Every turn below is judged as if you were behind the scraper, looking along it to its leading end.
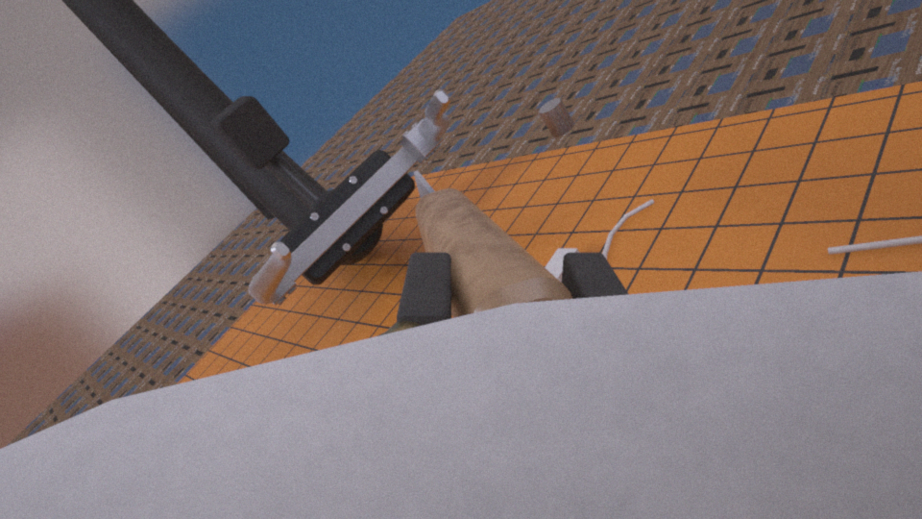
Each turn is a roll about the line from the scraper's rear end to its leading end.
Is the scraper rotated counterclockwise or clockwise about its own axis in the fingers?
counterclockwise
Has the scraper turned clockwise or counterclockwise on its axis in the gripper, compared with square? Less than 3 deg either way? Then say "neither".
counterclockwise
